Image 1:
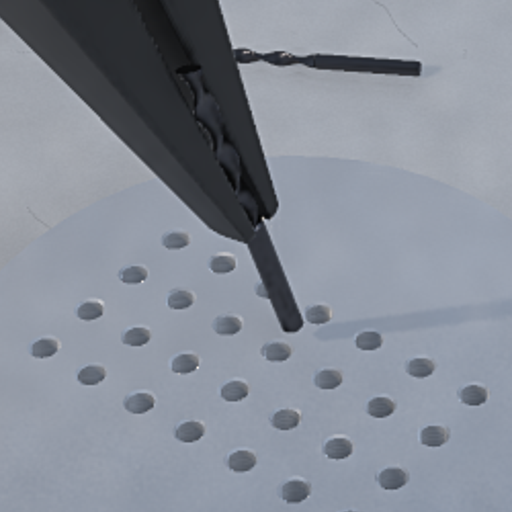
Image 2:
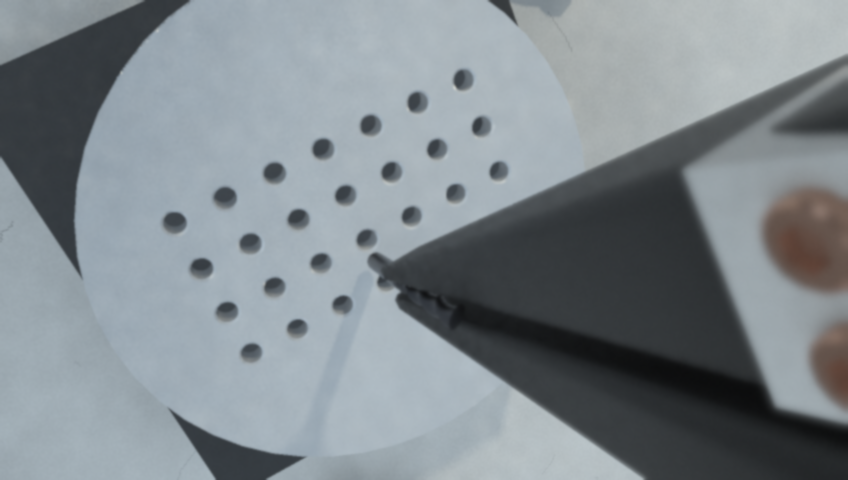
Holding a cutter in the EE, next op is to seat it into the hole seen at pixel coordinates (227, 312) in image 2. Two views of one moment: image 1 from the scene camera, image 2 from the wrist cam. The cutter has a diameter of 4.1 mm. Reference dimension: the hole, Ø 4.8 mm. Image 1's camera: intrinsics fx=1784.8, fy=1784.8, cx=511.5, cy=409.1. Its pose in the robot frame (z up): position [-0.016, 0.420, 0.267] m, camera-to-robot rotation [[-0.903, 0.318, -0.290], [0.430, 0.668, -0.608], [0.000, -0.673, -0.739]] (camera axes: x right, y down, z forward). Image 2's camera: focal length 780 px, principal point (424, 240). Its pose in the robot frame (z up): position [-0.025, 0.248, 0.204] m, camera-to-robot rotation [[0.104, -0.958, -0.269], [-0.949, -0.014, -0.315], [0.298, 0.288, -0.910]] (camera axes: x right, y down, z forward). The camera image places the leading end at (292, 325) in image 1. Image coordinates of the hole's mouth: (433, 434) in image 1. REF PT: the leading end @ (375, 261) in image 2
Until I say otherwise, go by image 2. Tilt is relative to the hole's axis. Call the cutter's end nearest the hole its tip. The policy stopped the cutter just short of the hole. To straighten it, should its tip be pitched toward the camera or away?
Its tip should be pitched toward the camera.
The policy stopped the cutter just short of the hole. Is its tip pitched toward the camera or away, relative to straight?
Its tip is pitched away from the camera.
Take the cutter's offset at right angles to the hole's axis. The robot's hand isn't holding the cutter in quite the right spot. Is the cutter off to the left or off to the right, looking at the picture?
It's off to the right.
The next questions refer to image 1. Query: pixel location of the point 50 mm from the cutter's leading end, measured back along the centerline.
(214, 131)
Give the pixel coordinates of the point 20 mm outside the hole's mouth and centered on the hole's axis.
(429, 351)
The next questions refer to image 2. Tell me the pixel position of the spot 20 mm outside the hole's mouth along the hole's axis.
(234, 351)
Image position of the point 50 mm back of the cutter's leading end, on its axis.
(432, 300)
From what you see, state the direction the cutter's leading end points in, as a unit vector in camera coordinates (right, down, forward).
[-0.24, -0.10, 0.97]
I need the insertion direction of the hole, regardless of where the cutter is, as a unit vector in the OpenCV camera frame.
[-0.30, -0.29, 0.91]
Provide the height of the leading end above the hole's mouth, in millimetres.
3.3 mm
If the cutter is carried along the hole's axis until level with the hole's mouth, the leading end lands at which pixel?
(372, 256)
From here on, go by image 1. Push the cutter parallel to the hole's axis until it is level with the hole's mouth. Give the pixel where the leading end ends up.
(294, 338)
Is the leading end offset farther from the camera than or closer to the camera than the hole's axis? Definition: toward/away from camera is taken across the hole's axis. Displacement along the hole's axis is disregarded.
farther
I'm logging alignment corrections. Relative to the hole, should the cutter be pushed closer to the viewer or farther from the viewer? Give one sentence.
It should be pushed closer to the viewer.
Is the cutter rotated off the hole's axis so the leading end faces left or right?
right
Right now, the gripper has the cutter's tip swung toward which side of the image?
Right
